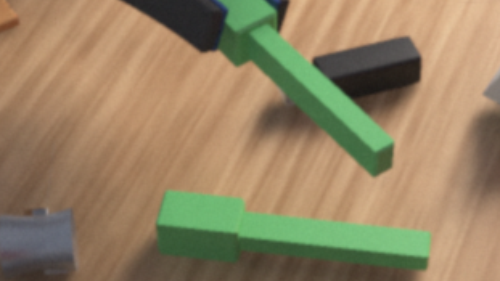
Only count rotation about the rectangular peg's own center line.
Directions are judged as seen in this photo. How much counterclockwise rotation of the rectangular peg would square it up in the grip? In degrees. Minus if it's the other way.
-20
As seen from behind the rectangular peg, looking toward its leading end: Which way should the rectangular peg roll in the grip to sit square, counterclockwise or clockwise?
counterclockwise
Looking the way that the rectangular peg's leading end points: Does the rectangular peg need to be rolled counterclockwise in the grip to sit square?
yes
